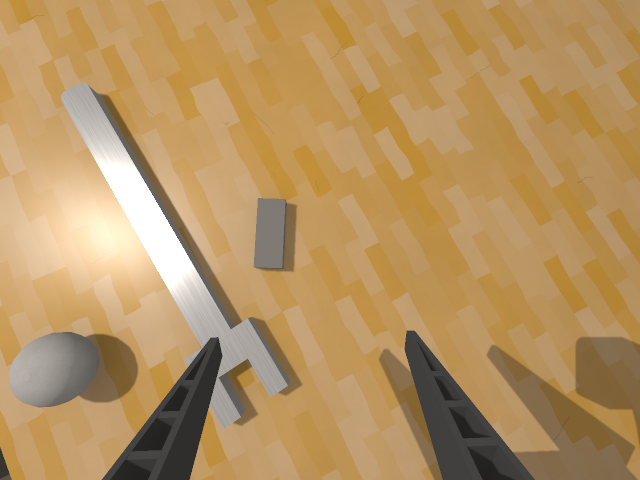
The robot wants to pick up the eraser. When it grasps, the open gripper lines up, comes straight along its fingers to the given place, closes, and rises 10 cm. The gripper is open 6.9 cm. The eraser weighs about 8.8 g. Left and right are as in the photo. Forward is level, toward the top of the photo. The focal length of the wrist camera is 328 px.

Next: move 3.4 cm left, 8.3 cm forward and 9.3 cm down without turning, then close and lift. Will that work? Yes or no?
No

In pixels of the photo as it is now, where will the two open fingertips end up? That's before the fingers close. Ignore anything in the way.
(216, 198) and (316, 195)

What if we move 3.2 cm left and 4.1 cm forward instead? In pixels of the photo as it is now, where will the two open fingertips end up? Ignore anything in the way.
(141, 237) and (318, 232)

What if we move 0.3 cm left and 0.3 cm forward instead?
(211, 338) and (396, 331)

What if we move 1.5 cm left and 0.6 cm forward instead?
(179, 329) and (363, 323)

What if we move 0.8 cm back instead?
(219, 369) and (406, 362)
